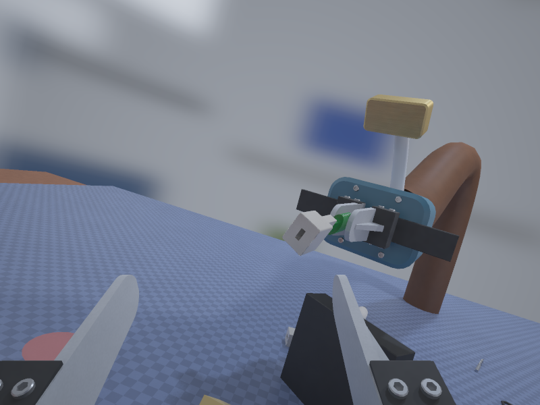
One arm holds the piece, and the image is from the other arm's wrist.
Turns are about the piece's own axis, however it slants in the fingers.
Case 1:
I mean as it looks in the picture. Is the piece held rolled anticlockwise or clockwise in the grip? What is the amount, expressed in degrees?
24° clockwise

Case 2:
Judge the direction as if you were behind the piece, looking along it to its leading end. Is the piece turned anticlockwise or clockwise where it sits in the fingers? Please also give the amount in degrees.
24° anticlockwise

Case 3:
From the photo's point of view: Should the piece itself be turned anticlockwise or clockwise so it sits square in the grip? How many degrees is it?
24° anticlockwise

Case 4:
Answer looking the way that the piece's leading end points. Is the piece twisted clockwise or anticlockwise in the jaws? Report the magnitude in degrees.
24° anticlockwise
